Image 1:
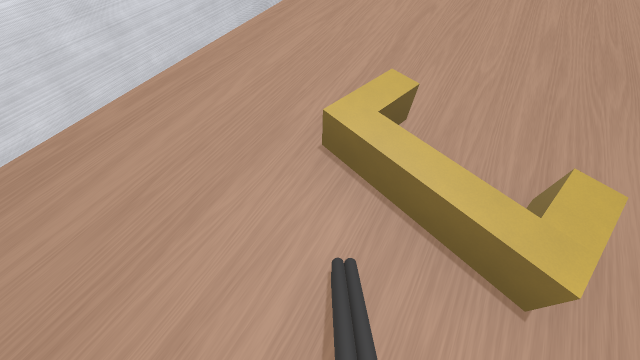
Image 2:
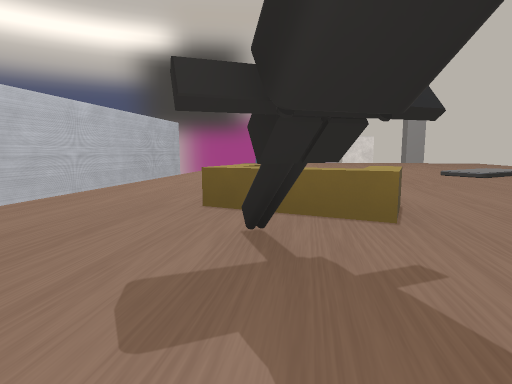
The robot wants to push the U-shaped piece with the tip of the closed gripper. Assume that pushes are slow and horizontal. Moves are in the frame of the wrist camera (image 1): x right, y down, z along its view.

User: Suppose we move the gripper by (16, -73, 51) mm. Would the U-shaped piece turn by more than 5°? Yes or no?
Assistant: Yes
